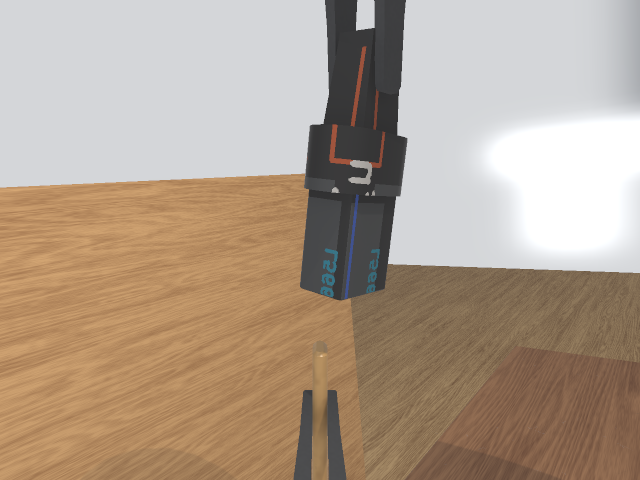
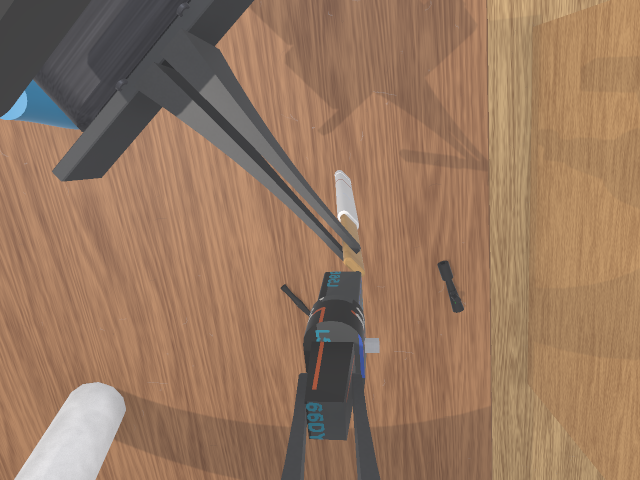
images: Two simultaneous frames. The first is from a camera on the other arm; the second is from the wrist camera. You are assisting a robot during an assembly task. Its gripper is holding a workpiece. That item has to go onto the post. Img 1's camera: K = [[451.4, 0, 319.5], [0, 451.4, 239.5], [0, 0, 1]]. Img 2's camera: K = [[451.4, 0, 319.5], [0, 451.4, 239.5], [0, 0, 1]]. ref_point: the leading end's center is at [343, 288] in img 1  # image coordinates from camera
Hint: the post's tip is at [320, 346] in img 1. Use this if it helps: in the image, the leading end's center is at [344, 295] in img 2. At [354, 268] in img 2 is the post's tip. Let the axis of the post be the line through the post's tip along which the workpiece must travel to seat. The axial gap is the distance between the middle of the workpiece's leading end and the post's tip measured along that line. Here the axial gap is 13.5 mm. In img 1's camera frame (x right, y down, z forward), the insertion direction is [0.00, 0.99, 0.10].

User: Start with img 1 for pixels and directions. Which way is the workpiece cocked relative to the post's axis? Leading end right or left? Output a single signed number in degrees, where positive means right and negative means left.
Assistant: -5.7
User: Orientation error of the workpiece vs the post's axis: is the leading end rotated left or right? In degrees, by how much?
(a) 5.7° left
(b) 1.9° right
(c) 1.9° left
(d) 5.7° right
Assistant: a
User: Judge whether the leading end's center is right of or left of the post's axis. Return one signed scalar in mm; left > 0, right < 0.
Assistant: -5.3
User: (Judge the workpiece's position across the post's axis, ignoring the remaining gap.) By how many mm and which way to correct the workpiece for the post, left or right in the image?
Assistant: 5.3 mm left
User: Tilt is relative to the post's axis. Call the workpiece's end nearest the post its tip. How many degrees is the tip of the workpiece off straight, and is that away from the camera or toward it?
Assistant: 2.6°, away from the camera
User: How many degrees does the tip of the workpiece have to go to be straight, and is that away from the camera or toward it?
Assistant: 2.6°, toward the camera
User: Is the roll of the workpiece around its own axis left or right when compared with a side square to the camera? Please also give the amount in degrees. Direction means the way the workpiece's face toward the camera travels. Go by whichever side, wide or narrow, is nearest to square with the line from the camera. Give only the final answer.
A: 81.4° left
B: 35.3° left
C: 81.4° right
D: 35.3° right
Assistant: B
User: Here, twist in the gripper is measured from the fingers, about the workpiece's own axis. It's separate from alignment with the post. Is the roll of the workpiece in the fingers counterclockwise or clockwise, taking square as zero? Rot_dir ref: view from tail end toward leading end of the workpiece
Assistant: counterclockwise
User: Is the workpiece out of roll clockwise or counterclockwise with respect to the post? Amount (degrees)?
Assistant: clockwise, 39.7°
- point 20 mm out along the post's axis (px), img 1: [320, 260]
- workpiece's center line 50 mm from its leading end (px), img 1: [368, 59]
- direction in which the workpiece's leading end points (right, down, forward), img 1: [-0.10, 0.98, 0.15]
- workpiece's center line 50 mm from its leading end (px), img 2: [328, 406]
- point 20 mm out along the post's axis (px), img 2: [357, 295]
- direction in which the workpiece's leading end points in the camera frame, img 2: [0.12, -0.38, 0.92]
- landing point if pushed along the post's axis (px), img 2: [343, 277]
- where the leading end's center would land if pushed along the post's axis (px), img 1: [343, 346]
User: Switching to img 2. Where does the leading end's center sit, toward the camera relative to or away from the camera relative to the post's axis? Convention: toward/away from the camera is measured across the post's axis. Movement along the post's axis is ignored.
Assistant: away
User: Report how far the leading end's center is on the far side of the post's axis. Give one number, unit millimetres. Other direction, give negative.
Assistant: +3.2
